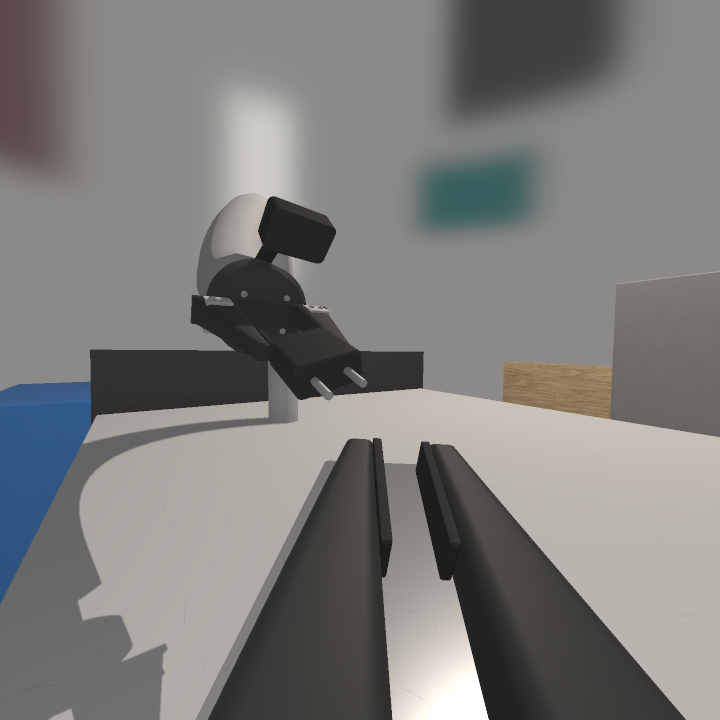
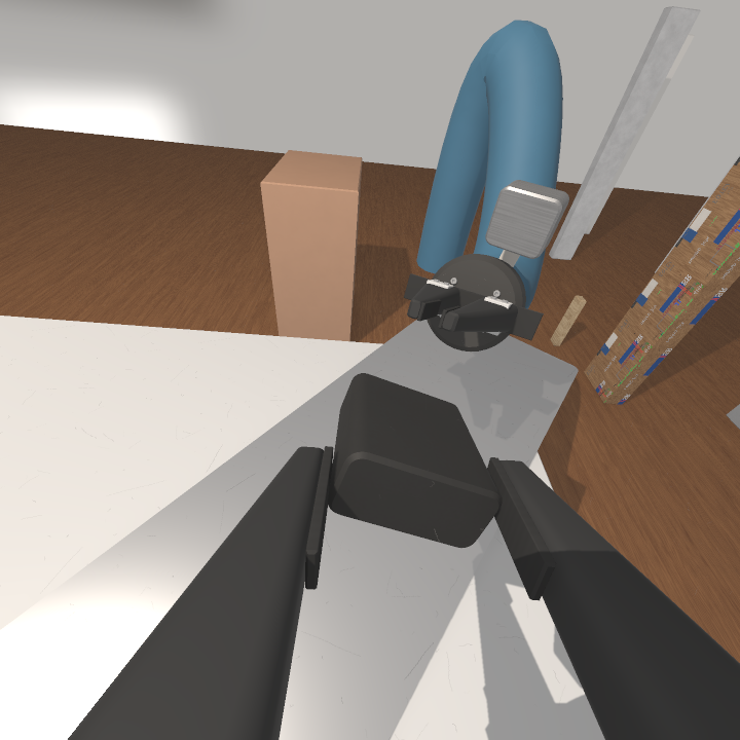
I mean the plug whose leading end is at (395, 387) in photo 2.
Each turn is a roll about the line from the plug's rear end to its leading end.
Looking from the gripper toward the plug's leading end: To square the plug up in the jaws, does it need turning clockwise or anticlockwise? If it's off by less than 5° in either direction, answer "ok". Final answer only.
Anticlockwise
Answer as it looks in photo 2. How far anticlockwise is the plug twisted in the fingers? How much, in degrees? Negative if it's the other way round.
-16
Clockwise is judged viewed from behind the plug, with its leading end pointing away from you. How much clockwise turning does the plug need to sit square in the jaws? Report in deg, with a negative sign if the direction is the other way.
-16
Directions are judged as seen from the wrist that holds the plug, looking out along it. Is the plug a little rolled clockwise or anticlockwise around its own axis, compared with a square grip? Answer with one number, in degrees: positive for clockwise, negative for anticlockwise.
+16
